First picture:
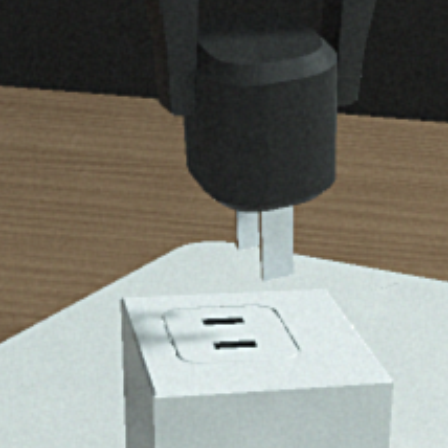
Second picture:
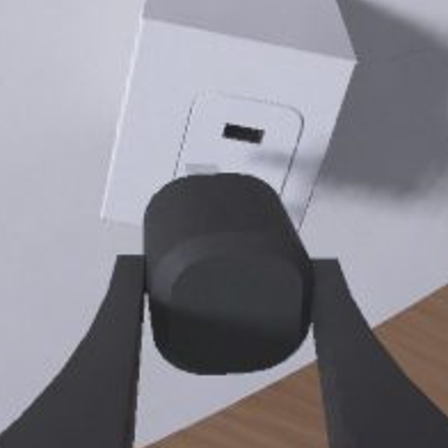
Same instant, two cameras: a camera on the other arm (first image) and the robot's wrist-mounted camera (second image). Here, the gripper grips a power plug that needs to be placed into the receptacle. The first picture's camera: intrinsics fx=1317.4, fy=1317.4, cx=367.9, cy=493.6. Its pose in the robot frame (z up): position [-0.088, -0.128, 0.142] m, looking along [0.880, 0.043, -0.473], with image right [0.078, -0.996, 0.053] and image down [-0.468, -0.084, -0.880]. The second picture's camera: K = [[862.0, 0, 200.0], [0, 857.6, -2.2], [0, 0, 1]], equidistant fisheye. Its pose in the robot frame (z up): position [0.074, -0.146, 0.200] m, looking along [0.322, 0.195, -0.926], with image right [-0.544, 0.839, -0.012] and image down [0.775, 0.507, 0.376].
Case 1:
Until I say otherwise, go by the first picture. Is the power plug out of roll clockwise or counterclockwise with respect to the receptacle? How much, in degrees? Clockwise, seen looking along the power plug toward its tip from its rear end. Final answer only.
counterclockwise, 11 degrees
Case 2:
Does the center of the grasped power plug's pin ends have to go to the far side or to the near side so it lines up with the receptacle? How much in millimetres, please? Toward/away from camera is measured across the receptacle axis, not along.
near side, 3.1 mm
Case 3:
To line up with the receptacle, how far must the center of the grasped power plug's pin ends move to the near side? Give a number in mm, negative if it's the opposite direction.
+3.1
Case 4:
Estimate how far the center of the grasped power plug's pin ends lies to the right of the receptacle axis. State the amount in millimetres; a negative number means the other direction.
+6.8
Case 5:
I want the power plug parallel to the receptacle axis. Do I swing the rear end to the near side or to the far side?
far side
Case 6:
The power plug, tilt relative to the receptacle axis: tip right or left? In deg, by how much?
right, 3 degrees
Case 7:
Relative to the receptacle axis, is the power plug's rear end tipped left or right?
left
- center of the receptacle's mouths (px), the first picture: (229, 332)
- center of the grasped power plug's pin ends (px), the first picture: (264, 262)
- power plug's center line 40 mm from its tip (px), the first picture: (257, 65)
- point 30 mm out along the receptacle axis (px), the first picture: (229, 182)
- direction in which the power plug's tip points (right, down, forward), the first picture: [-0.02, 0.75, 0.66]
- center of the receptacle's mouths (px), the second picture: (236, 158)
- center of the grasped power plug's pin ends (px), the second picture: (200, 195)
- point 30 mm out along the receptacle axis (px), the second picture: (240, 245)
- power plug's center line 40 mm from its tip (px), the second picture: (231, 298)
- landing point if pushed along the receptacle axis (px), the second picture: (201, 158)
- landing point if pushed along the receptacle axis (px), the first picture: (263, 327)
